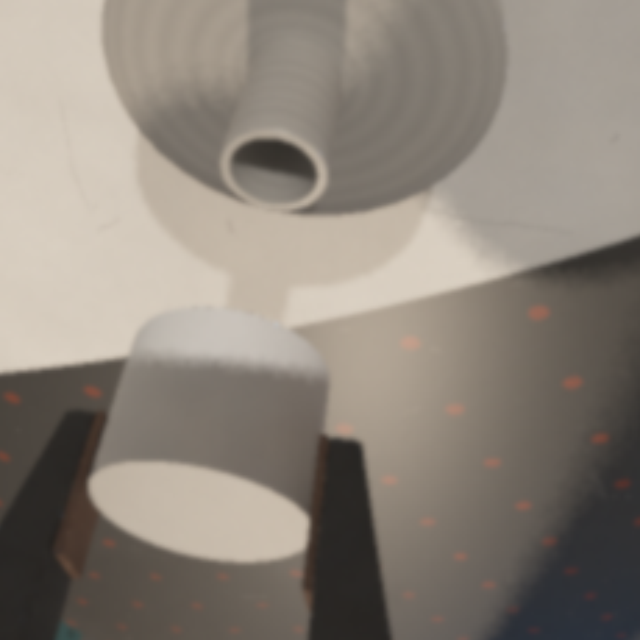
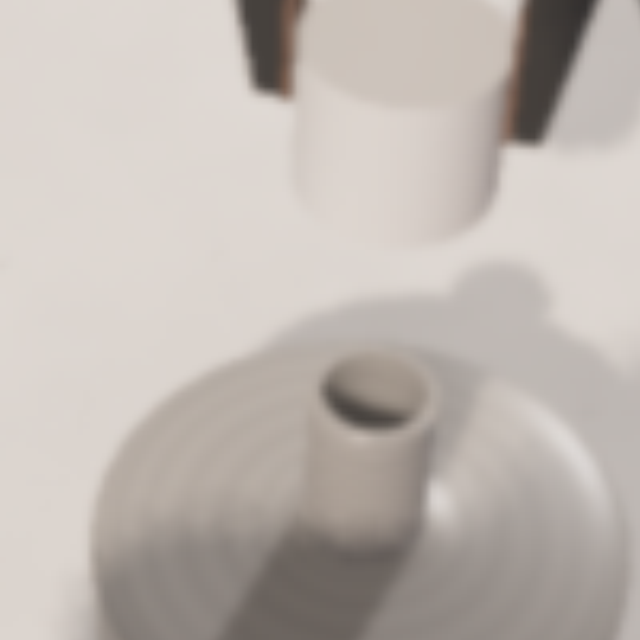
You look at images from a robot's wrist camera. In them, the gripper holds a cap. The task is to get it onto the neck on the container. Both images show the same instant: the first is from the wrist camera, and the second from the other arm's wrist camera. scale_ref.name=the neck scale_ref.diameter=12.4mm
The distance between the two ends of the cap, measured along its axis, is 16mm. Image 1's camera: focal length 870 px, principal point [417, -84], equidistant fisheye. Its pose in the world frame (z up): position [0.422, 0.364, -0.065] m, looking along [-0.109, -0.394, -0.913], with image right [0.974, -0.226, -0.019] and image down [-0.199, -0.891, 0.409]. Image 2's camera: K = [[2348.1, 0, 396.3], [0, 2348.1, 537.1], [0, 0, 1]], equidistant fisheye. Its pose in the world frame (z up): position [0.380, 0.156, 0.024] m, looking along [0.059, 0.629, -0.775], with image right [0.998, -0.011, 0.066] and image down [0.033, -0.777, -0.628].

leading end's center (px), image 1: [230, 366]
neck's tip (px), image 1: [273, 172]
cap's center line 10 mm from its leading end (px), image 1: [211, 459]
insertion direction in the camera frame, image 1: [0.02, -0.41, 0.91]
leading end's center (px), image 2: [394, 179]
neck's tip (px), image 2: [374, 391]
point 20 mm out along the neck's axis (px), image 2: [388, 238]
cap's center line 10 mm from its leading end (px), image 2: [402, 90]
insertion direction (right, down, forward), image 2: [-0.07, 0.63, 0.77]
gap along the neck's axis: 27.2 mm
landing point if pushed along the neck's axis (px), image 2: [375, 393]
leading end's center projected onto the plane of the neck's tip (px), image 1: [274, 173]
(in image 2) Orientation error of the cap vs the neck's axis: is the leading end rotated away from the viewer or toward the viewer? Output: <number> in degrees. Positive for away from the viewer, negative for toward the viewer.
0
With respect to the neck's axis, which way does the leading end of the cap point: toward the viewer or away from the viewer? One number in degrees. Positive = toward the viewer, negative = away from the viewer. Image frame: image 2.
0
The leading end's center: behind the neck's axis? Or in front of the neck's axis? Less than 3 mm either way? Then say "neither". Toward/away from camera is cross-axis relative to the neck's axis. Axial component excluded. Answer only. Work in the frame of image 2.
neither
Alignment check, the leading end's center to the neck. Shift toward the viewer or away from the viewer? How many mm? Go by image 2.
0.2 mm away
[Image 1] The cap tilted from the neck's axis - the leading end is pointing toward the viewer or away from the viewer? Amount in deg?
0 degrees
